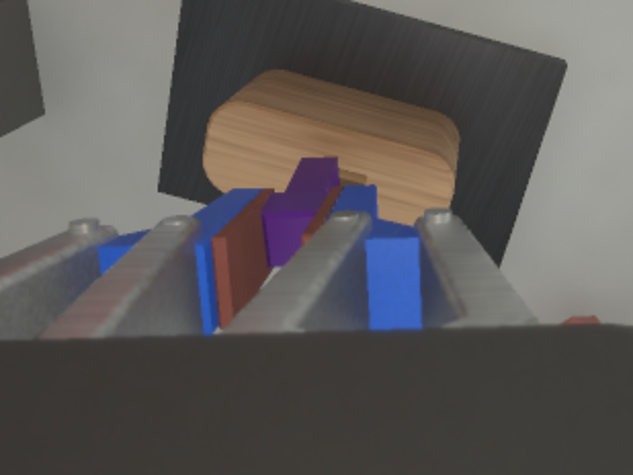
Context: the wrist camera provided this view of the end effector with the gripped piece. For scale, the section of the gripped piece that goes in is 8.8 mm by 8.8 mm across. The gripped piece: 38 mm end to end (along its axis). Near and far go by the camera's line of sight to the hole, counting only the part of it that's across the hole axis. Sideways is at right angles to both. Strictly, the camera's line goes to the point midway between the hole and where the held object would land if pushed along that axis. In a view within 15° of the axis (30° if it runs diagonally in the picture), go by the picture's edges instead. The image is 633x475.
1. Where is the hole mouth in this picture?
(344, 187)
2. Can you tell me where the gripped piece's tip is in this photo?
(321, 174)
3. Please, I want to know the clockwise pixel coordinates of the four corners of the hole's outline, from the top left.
(330, 166), (366, 176), (358, 208), (323, 199)
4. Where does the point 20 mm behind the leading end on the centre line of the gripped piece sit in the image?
(308, 206)
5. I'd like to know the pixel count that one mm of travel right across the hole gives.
4.0
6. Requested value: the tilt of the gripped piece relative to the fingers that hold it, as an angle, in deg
9
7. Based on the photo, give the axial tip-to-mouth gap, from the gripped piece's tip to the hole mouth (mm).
4.0
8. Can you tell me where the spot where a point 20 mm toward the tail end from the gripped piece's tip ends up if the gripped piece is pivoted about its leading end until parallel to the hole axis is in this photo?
(302, 206)
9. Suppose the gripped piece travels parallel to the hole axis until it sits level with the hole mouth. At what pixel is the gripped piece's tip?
(324, 168)
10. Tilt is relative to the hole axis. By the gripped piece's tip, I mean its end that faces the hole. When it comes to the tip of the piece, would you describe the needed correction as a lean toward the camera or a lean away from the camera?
Toward
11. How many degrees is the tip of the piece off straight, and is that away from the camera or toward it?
2°, away from the camera
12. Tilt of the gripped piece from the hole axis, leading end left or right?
left
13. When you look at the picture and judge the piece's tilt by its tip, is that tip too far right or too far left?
The tip is too far left.
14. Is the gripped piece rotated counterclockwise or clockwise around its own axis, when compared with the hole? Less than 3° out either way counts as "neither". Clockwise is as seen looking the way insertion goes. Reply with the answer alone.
counterclockwise
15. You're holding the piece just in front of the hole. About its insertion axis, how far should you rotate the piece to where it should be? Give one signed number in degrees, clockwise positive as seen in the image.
+16°
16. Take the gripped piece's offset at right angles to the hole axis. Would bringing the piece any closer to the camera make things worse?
Yes
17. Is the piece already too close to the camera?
Yes
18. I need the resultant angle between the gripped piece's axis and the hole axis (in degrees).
4
